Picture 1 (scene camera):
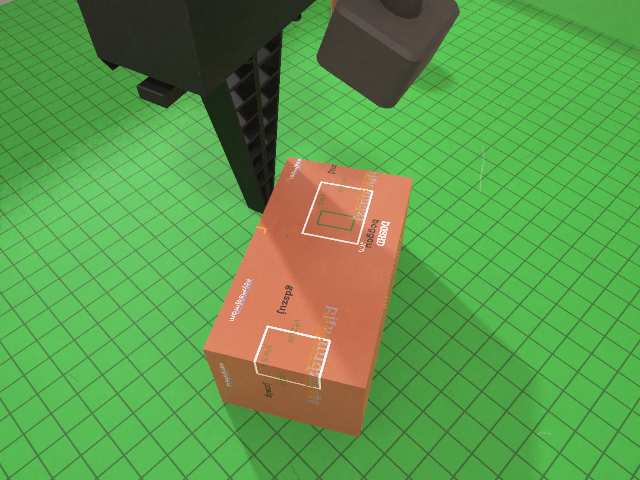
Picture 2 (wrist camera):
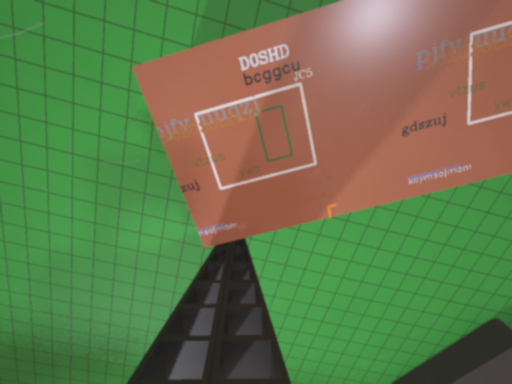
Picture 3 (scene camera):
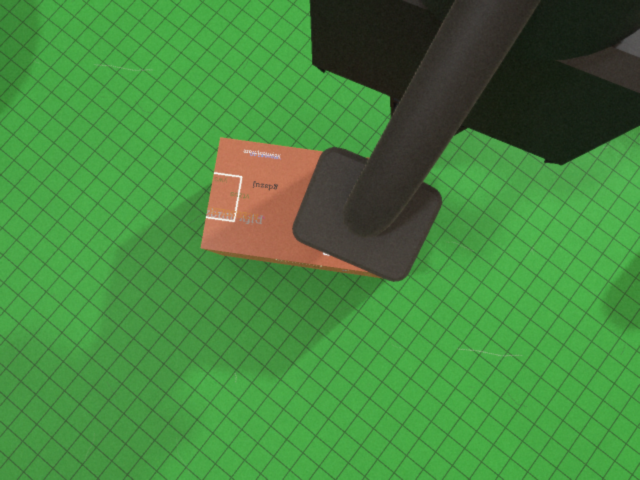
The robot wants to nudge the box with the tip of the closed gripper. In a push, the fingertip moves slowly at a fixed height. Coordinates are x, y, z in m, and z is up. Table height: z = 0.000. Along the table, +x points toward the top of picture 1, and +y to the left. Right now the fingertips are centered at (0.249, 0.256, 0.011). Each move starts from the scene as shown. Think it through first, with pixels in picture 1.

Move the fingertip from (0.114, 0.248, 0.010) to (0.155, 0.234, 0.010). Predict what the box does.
Center of mass: (321, 286)
Path: (259, 461) to (296, 367)
The line of the push goes through the center of mass.
That leaves almost no lever to turn it.
Answer: It slides along with almost no turn.

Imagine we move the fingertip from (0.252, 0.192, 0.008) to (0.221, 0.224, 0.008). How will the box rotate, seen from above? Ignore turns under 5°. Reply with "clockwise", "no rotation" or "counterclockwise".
Center of mass: (321, 286)
Path: (377, 206) to (320, 252)
Looking along the push, its line passes 0.023 m right of the center of mass.
Pushing on the right turns it counterclockwise.
Answer: counterclockwise

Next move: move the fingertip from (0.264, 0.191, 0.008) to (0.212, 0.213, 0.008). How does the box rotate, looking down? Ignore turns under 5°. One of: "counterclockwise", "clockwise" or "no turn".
Center of mass: (321, 286)
Path: (377, 191) to (341, 265)
The line of the push goes through the center of mass.
That leaves almost no lever to turn it.
Answer: no turn

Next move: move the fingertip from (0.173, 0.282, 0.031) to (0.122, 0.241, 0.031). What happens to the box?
Center of mass: (321, 286)
Path: (185, 308) to (272, 422)
Looking along the push, its line passes 0.056 m right of the center of mass.
Pushing on the right turns it counterclockwise.
Answer: It slides, and turns counterclockwise by about 25° (seen from above).

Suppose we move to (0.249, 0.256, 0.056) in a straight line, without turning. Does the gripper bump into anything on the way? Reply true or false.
Path of the gripper's tip: (260, 208) to (251, 146)
Height above the table: 0.011 m to 0.056 m
Nothing is in the way.
Answer: false

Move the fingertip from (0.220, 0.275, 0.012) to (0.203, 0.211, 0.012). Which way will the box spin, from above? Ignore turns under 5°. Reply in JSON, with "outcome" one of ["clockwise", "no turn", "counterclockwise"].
Center of mass: (321, 286)
Path: (220, 250) to (345, 276)
Looking along the push, its line passes 0.017 m left of the center of mass.
Pushing on the left turns it clockwise.
Answer: {"outcome": "clockwise"}
